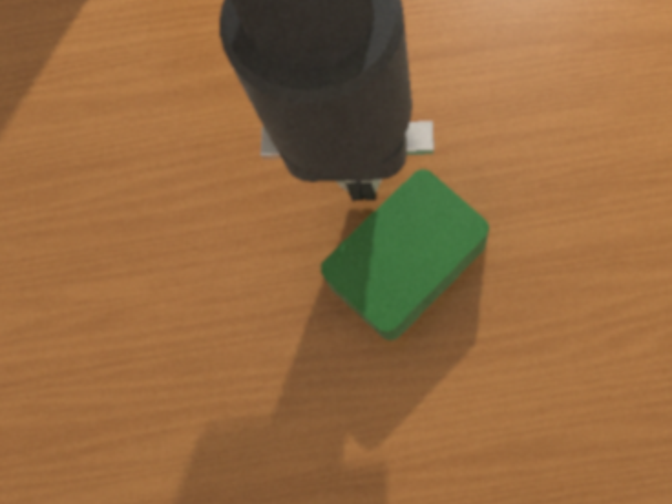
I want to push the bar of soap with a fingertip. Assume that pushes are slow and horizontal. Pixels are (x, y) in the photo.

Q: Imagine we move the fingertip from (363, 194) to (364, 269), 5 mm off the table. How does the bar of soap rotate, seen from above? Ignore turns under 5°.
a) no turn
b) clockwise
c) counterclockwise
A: c
